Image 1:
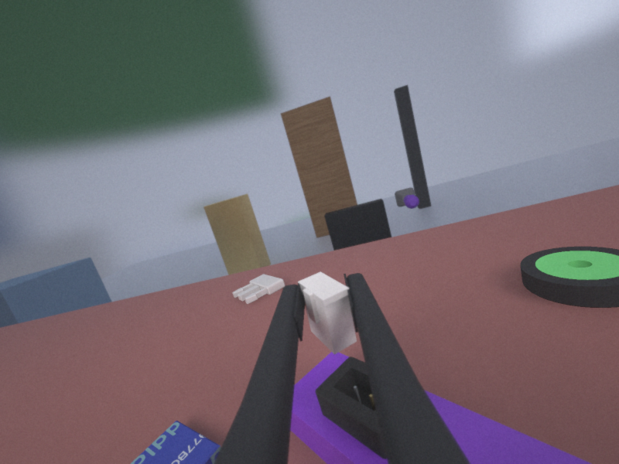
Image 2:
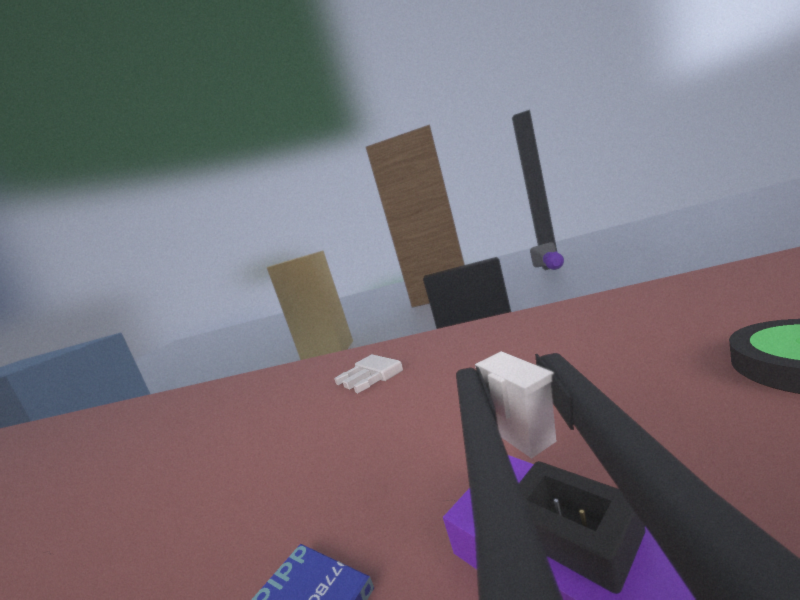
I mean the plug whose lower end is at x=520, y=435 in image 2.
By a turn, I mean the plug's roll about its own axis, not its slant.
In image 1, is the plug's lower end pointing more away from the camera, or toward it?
away

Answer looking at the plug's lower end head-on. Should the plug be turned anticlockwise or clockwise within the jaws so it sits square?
anticlockwise

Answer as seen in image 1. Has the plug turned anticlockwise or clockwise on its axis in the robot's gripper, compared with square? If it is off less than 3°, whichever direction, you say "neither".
anticlockwise

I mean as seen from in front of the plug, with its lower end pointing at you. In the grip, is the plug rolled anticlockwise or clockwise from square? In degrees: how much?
clockwise, 30°

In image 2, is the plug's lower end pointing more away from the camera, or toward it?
away

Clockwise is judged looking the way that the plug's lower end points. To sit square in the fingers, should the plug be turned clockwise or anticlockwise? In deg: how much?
clockwise, 30°
